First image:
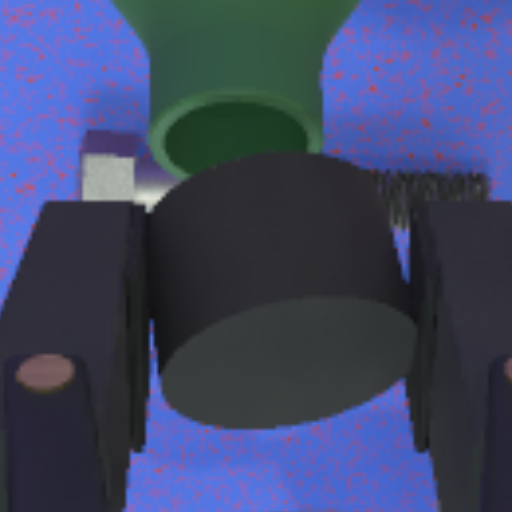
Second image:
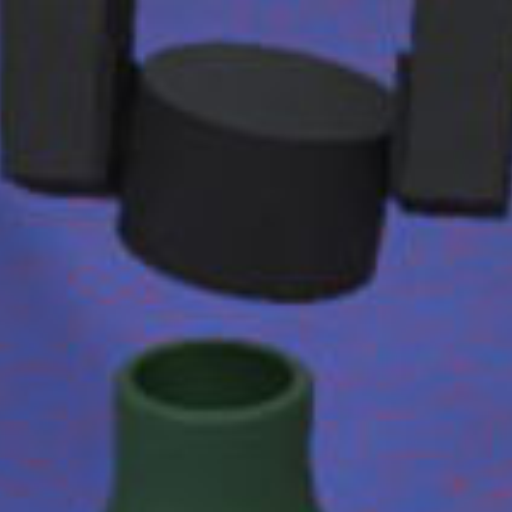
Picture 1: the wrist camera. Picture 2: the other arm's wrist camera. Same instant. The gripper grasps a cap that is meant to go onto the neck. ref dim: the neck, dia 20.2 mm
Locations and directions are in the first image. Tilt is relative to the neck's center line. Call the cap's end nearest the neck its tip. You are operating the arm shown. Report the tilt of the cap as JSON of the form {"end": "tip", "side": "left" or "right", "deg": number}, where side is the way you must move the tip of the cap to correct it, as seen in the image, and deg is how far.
{"end": "tip", "side": "right", "deg": 9}
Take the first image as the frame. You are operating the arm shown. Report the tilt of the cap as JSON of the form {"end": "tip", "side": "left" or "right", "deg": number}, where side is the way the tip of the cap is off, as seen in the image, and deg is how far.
{"end": "tip", "side": "left", "deg": 9}
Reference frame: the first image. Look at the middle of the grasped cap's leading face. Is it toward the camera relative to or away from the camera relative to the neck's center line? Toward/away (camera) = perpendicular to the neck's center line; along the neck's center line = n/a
toward
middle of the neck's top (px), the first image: [236, 144]
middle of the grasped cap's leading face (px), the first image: [262, 223]
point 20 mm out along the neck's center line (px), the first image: [235, 299]
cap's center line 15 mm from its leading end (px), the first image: [287, 347]
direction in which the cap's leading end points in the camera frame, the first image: [-0.16, -0.75, 0.64]
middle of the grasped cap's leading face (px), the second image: [245, 248]
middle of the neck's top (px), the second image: [213, 376]
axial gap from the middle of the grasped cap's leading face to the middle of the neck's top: 12.7 mm
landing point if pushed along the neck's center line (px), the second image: [244, 364]
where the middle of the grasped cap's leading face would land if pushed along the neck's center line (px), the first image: [260, 127]
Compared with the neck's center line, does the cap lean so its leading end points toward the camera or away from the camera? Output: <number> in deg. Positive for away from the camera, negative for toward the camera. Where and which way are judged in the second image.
0
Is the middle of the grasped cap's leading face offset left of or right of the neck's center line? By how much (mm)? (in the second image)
right, 3.2 mm
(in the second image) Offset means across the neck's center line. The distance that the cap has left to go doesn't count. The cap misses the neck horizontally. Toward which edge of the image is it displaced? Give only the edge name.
right
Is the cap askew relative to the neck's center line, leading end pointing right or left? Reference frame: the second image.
left
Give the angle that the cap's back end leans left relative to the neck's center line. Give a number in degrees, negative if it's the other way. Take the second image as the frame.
-9
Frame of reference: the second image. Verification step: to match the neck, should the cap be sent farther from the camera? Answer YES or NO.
NO
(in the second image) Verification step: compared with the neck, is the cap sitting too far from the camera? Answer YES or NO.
YES
